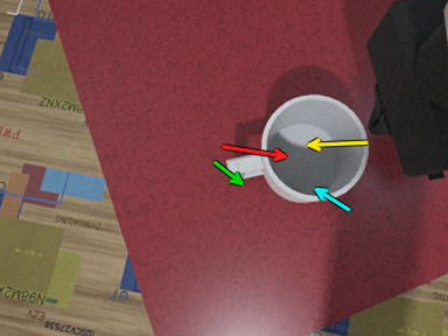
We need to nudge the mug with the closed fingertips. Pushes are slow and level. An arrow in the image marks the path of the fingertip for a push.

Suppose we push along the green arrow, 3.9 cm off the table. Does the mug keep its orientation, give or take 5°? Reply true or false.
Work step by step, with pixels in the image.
The push goes from [215, 162] to [241, 183].
In the image, it goes mostly right.
The center of mass is at [300, 157].
The push's line passes below the center of mass.
Pushing right, below the center of mass, turns it counterclockwise.
Answer: false
